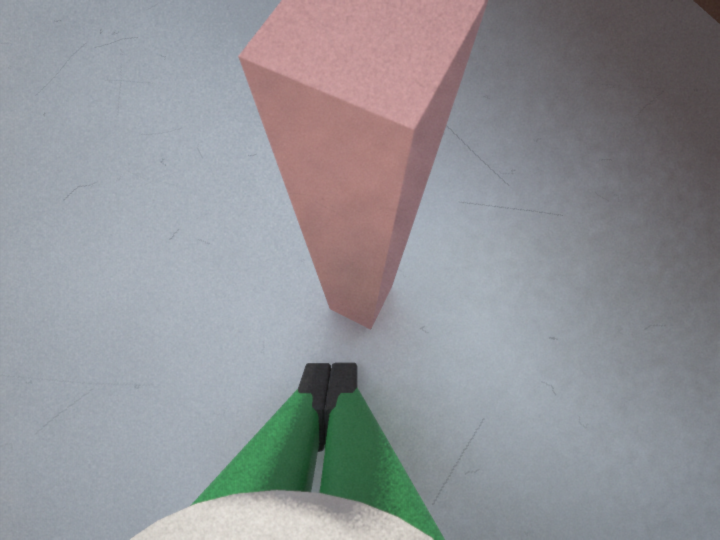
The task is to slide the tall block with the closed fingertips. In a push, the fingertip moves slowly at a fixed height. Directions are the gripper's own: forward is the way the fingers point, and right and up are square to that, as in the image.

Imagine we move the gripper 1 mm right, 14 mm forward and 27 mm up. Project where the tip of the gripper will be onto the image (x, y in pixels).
(335, 301)

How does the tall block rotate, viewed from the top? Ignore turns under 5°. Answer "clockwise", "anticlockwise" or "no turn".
clockwise
